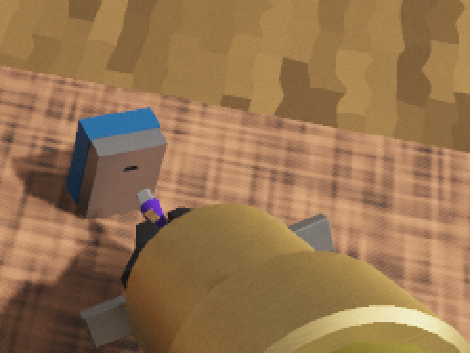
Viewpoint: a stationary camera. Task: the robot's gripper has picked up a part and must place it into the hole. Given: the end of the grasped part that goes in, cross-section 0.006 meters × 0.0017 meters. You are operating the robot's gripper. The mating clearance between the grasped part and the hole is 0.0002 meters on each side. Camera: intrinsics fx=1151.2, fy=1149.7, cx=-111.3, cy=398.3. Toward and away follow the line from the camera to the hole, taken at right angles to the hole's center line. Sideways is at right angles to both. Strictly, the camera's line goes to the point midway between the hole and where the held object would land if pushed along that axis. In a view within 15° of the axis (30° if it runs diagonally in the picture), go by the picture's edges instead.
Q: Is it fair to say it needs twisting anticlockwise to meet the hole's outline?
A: No
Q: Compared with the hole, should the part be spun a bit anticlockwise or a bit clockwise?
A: clockwise
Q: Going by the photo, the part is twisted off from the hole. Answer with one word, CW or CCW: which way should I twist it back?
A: CW
